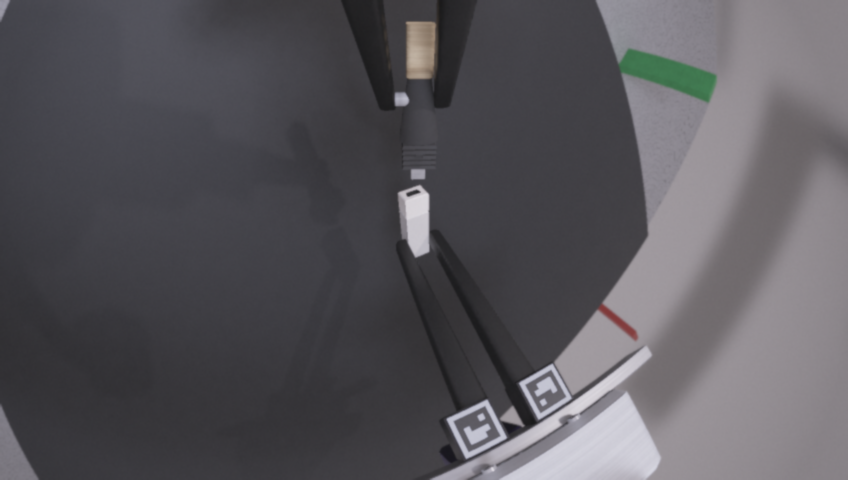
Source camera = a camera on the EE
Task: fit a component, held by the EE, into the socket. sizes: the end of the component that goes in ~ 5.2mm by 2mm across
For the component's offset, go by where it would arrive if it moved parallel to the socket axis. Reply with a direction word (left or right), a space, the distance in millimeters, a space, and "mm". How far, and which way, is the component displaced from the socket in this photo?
right 2 mm
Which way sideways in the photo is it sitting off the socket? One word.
right
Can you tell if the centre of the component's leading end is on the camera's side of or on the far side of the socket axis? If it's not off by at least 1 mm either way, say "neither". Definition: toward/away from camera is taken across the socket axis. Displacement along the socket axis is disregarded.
far side
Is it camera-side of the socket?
No.
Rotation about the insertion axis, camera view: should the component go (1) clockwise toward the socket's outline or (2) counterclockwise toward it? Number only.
2
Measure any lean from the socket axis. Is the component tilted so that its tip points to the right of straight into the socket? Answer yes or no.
no
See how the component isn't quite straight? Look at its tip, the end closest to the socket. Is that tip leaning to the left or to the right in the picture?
Left
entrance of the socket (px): (413, 192)
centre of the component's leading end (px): (417, 177)
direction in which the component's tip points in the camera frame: [-0.02, 0.67, 0.74]
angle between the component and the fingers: 30°
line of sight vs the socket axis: 52°
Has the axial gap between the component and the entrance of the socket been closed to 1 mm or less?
no
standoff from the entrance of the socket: 5 mm
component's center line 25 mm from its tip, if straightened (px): (415, 119)
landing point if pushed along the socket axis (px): (418, 188)
